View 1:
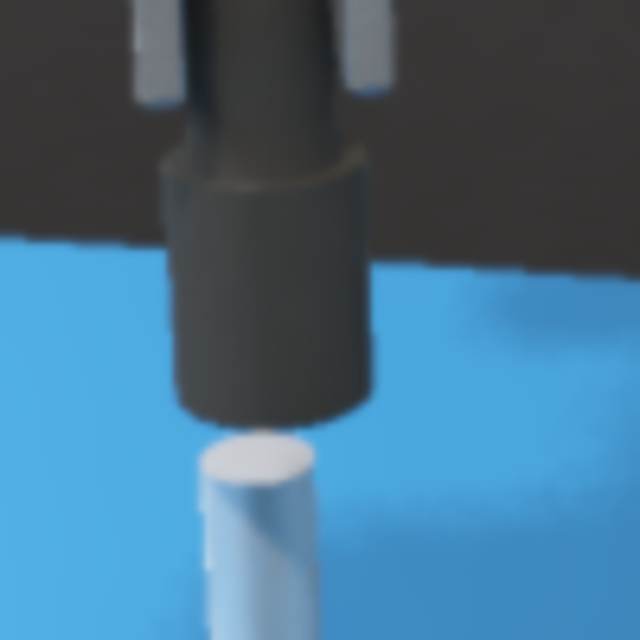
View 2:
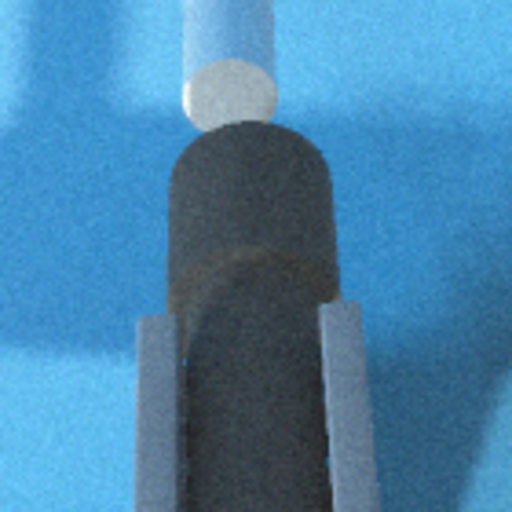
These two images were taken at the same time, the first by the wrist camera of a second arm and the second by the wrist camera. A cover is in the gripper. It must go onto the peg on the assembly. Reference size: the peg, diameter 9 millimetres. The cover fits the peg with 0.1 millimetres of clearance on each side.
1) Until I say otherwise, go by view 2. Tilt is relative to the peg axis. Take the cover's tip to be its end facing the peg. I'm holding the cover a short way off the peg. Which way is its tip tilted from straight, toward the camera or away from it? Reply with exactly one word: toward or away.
away

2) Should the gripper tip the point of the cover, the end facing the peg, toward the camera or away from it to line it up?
Toward the camera

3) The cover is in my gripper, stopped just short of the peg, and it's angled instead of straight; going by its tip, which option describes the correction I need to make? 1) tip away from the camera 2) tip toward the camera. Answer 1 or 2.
2

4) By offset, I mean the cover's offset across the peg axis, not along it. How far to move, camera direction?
5 mm toward the camera.

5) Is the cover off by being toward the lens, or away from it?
Away from the lens, 5 mm.

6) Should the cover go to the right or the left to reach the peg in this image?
The left

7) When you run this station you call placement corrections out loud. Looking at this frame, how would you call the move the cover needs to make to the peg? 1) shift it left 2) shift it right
1
